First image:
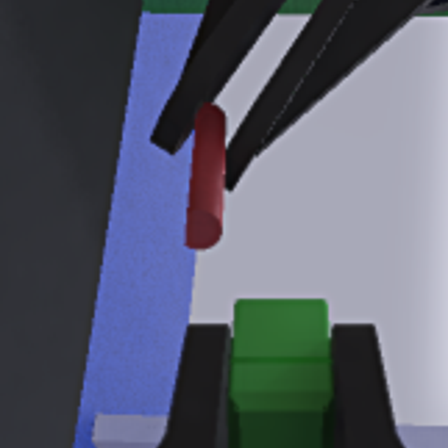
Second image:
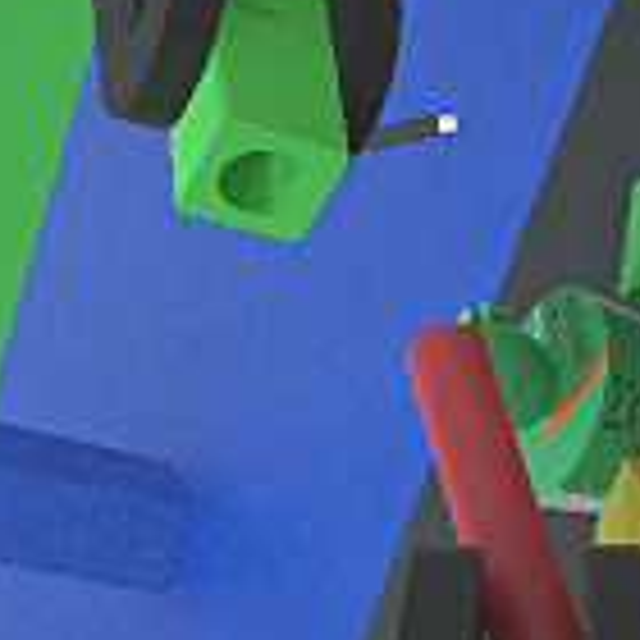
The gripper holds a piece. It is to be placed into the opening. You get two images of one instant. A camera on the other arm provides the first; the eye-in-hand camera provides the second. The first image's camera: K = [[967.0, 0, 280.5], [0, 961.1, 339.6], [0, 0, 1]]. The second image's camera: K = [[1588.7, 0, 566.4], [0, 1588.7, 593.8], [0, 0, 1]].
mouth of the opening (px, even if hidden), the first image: (281, 337)
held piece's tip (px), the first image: (198, 230)
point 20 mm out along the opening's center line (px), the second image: (282, 353)
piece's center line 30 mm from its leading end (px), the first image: (205, 140)

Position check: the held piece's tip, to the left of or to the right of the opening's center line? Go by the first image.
left

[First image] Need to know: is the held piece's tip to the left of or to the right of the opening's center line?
left
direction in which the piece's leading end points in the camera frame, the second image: [-0.27, -0.80, 0.54]

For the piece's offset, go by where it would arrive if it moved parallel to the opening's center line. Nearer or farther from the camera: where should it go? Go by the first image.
farther

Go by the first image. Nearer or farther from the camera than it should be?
nearer
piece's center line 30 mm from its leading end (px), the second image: (533, 627)

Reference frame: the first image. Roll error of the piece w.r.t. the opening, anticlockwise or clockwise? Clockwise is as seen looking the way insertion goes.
anticlockwise

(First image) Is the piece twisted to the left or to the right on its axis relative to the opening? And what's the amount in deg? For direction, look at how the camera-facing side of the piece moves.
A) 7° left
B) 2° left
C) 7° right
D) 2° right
C

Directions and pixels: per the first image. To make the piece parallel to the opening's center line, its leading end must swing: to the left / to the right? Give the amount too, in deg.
left, 2°

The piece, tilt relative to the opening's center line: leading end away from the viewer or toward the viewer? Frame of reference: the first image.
away

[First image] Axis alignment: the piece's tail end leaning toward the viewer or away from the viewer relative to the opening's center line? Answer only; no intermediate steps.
toward
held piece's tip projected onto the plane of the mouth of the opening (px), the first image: (187, 296)
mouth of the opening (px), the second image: (262, 183)
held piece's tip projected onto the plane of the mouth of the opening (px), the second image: (415, 172)
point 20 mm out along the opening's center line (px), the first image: (281, 271)
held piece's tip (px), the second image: (447, 351)
